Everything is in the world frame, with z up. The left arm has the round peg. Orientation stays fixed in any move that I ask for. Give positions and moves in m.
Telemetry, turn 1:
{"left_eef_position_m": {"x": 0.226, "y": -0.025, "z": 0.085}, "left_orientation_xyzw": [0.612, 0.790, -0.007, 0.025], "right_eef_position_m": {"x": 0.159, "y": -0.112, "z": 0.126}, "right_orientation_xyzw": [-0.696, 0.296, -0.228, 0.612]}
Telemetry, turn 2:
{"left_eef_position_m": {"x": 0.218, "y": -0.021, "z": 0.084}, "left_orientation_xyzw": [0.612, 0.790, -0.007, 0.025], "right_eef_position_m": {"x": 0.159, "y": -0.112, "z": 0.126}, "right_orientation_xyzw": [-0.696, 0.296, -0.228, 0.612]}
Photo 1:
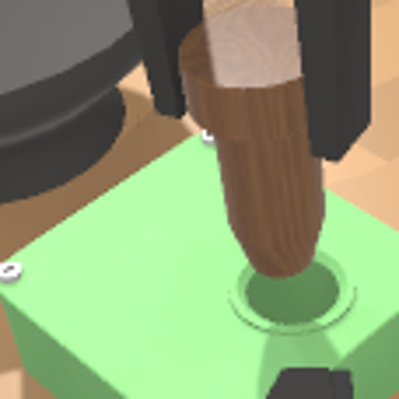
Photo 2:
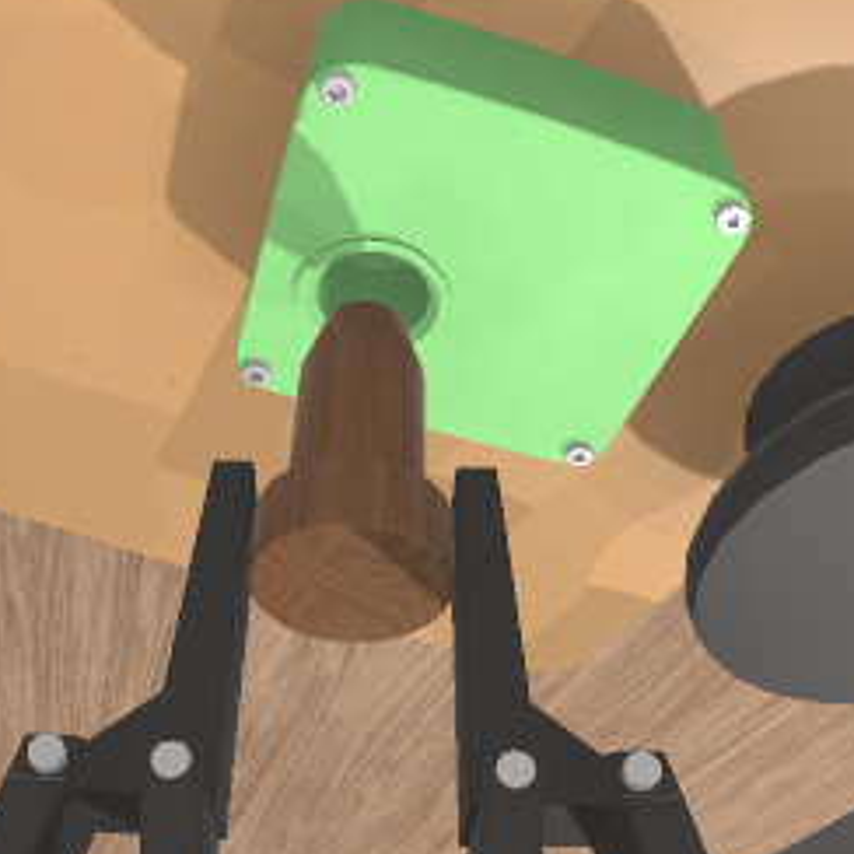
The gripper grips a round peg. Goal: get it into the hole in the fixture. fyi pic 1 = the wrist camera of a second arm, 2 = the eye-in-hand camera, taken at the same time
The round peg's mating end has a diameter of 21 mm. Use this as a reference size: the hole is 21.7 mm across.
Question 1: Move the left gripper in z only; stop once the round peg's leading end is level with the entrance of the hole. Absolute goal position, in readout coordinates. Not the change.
{"x": 0.218, "y": -0.021, "z": 0.070}

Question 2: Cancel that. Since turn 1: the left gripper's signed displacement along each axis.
{"x": -0.008, "y": 0.004, "z": -0.001}
